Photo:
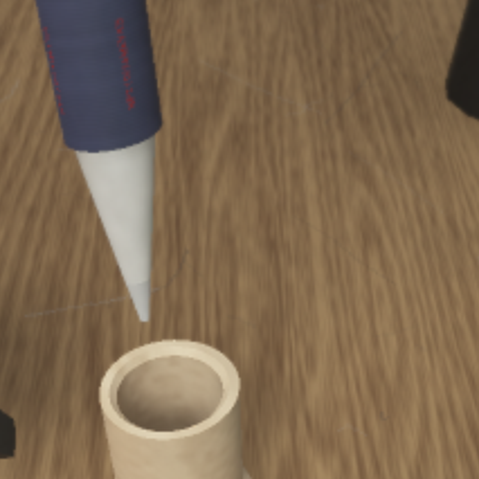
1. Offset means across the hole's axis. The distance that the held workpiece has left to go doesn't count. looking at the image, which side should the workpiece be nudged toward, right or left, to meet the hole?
right
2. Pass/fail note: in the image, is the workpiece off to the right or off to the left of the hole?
Off to the left
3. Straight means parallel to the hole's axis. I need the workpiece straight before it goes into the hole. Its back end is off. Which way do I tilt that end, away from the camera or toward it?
Toward the camera.
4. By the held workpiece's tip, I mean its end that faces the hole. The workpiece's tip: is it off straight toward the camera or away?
Toward, by 10°.
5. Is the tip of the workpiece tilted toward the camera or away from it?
toward
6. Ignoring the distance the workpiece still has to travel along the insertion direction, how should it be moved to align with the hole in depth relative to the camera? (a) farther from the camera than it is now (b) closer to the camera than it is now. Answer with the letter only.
b
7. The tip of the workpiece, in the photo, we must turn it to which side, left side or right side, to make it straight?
left
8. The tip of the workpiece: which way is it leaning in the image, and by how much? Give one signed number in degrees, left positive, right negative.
-2°
